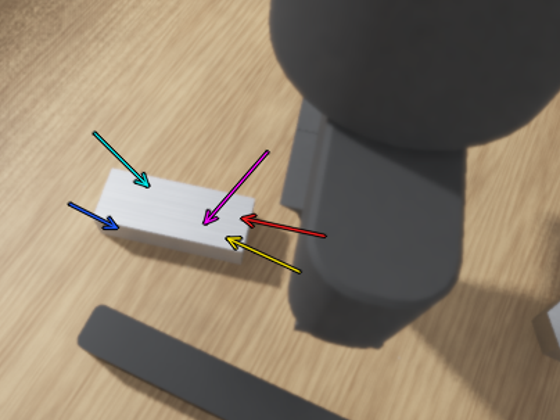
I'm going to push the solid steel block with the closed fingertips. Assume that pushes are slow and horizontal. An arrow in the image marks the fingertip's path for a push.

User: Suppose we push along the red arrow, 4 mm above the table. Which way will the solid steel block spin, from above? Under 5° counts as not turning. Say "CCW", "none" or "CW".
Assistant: none
